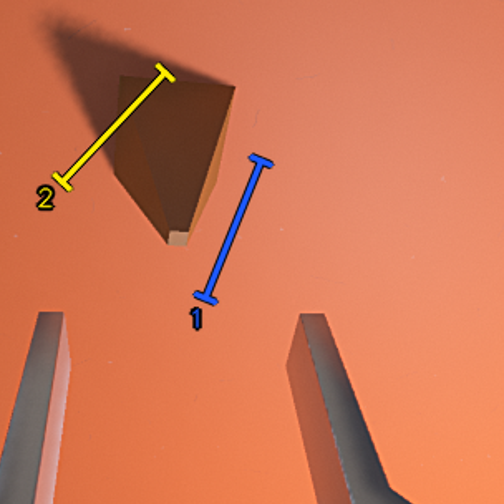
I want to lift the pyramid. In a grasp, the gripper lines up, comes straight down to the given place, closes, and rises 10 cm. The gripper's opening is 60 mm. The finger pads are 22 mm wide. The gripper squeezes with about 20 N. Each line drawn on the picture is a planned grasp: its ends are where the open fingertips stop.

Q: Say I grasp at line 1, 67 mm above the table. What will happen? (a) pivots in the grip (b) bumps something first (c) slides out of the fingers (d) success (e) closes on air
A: e
